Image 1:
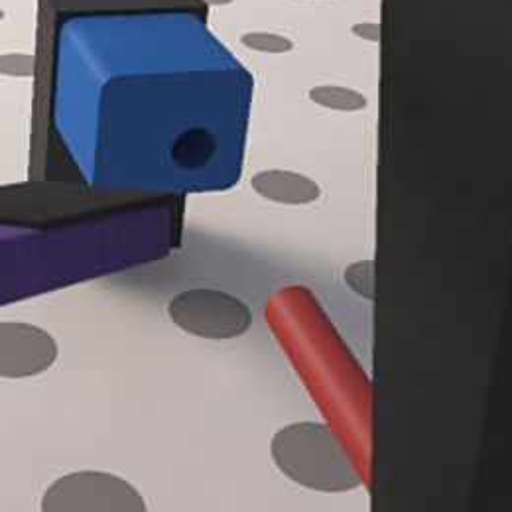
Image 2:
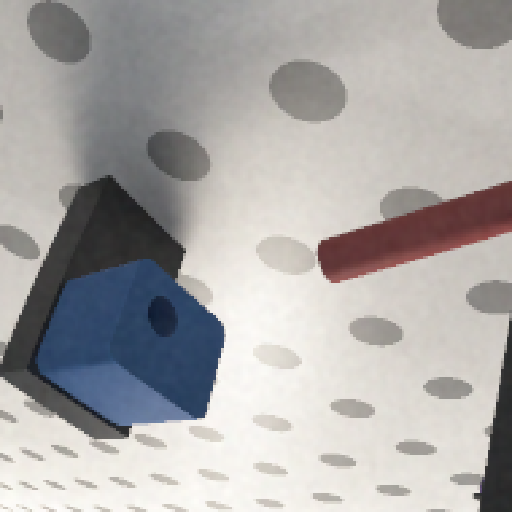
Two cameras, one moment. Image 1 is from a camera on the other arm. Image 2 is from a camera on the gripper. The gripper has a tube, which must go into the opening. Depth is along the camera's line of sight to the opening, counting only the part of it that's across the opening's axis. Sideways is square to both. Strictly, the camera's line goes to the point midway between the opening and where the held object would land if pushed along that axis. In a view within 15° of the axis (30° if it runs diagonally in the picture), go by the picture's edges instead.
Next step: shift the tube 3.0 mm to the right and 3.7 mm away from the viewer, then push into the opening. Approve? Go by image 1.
Not yet. That move goes the wrong way. Swing the tube's tail end 3 degrees to the right and 2 degrees toward the viewer, pivoting on its tip. Move the tube 3.0 mm to the right and 3.7 mm toward the viewer. Then slide it straight in.
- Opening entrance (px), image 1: [193, 148]
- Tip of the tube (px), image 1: [289, 307]
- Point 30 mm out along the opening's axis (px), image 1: [255, 230]
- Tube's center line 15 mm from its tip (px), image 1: [329, 370]
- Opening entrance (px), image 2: [163, 316]
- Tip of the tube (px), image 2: [329, 261]
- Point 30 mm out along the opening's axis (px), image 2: [263, 294]
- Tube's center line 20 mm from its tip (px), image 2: [420, 234]
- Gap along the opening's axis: 45.5 mm
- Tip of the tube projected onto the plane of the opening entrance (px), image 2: [169, 299]
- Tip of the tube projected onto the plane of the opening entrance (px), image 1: [190, 170]
